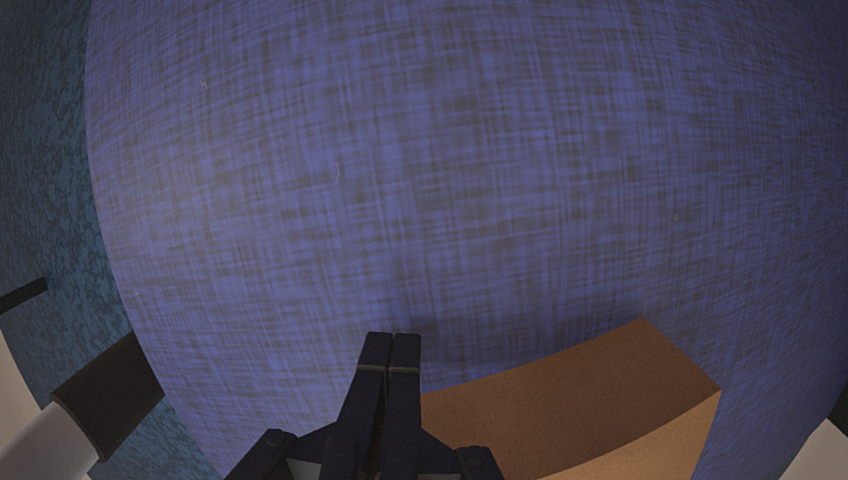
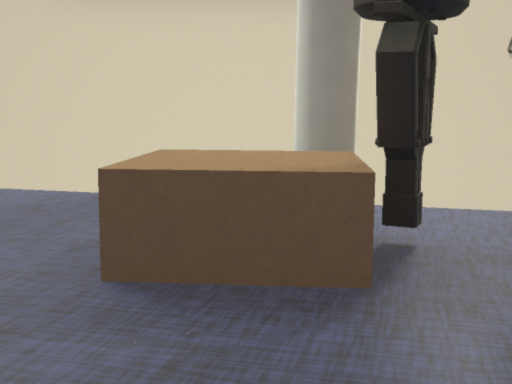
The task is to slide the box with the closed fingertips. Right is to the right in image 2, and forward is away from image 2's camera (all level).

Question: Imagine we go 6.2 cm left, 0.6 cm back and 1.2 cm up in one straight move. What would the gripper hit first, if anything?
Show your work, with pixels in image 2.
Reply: Path of the gripper's tip: [401, 224] to [304, 206]
Height above the table: 1.2 cm to 2.4 cm
After 1.3 cm, a finger hits the box at [358, 157].
Answer: The box
